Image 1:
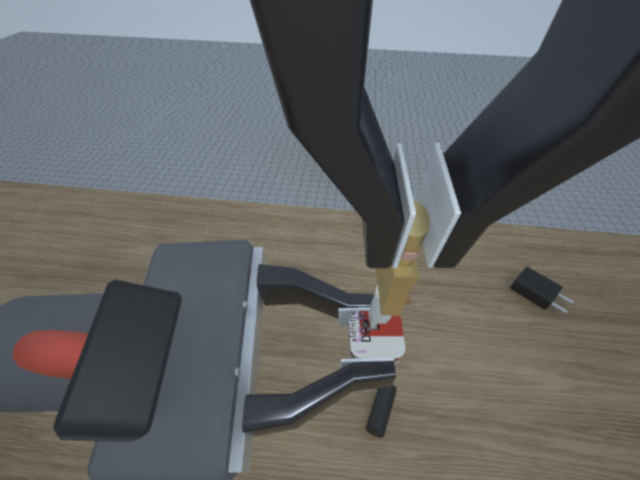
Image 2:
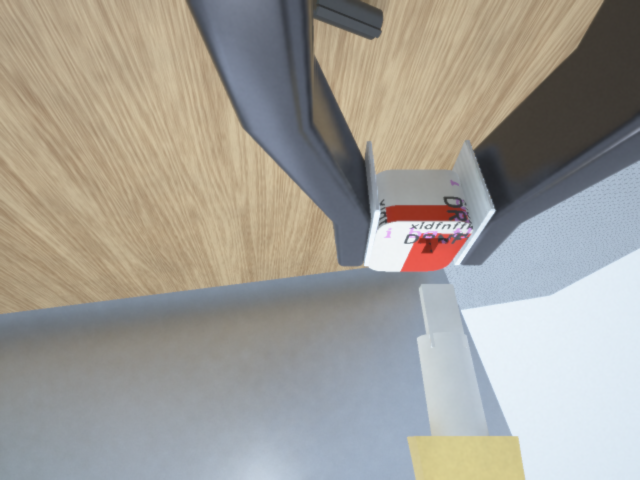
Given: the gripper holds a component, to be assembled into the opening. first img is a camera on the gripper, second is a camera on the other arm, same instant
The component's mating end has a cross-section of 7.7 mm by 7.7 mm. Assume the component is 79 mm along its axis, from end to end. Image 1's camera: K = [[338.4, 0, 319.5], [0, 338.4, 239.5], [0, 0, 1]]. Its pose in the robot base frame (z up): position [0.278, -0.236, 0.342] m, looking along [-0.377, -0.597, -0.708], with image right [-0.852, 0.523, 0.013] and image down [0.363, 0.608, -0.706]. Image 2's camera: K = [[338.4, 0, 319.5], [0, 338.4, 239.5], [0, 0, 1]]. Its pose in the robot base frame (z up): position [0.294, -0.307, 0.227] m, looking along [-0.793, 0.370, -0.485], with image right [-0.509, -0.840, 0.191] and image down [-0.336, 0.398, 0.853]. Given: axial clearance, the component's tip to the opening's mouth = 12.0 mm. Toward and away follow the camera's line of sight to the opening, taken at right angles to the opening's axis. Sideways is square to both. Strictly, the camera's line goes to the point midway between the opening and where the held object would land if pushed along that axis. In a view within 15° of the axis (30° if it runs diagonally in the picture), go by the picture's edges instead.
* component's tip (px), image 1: (377, 320)
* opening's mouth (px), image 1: (371, 326)
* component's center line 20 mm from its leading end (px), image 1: (383, 303)
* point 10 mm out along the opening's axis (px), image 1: (374, 319)
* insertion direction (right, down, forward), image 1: [0.01, 0.56, 0.83]
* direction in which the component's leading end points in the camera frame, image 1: [0.01, 0.56, 0.83]
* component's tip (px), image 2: (432, 289)
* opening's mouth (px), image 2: (431, 245)
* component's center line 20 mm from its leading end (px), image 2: (448, 374)
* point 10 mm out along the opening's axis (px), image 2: (437, 280)
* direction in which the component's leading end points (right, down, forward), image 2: [0.00, -0.85, 0.52]
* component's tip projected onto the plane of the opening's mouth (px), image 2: (424, 248)
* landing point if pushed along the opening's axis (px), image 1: (374, 329)
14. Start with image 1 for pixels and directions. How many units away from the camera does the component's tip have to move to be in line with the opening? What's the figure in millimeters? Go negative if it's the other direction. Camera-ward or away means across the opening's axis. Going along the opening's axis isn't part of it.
+0.7
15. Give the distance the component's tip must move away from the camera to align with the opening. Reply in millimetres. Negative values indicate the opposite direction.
+0.7
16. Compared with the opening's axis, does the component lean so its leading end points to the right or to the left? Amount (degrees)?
0°
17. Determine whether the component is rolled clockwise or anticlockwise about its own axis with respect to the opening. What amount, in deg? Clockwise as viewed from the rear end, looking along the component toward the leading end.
0°
